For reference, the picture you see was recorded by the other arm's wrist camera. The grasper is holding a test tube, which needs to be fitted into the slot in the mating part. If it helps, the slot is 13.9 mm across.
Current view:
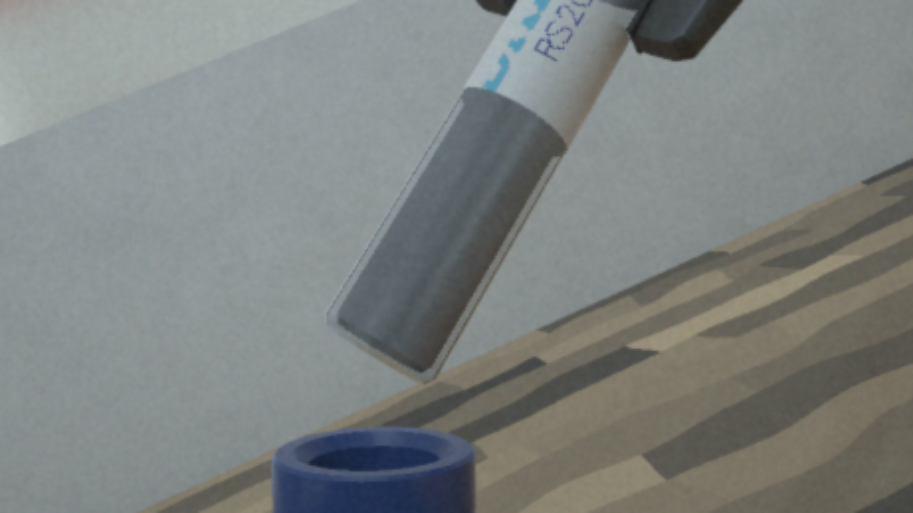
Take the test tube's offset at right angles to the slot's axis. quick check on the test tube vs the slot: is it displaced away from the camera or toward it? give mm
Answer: toward the camera, 3.1 mm
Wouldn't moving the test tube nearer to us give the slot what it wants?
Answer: No
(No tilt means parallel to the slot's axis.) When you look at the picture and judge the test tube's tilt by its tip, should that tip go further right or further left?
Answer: The tip should go further right.
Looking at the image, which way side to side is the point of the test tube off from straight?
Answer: Left
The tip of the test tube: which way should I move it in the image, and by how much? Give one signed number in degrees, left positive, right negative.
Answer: -32°
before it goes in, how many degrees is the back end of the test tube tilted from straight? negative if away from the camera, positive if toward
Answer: -13°
